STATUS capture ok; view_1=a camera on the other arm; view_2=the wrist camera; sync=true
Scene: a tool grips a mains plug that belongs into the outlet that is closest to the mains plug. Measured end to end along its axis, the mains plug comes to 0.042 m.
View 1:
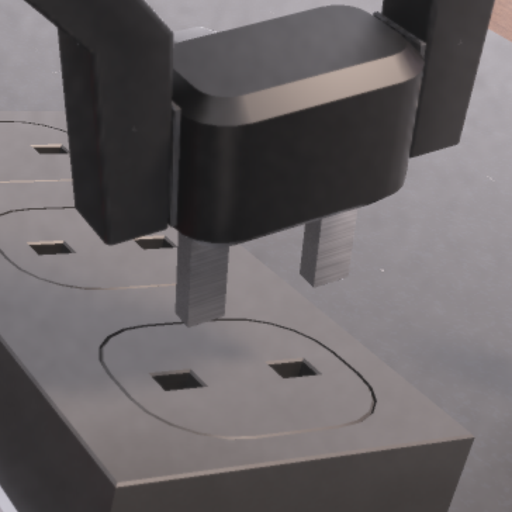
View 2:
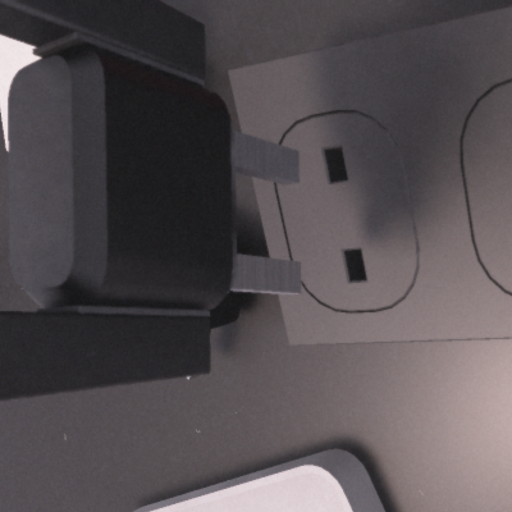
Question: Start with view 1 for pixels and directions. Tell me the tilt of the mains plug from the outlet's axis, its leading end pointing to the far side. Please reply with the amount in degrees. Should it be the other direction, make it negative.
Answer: 14

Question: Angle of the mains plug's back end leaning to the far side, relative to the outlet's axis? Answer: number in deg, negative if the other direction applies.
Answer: -14

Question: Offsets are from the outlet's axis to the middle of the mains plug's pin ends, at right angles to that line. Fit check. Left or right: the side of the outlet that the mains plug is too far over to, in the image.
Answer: Right

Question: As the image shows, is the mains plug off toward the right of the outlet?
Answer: Yes
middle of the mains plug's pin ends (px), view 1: (262, 297)
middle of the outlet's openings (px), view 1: (237, 373)
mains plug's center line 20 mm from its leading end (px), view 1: (272, 188)
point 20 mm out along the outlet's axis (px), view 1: (266, 261)
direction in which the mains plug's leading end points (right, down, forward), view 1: [0.05, 0.77, 0.64]
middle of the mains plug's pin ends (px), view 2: (294, 223)
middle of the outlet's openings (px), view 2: (344, 216)
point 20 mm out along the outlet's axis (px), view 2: (275, 223)
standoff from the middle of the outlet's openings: 14.2 mm
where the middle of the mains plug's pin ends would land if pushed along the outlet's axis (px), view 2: (341, 218)
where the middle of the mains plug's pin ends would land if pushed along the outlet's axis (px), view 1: (241, 376)

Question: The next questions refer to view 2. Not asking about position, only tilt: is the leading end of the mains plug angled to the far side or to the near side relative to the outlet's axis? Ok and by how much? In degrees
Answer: 6° to the near side

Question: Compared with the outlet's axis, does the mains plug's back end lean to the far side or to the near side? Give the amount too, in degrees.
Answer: 6° to the far side
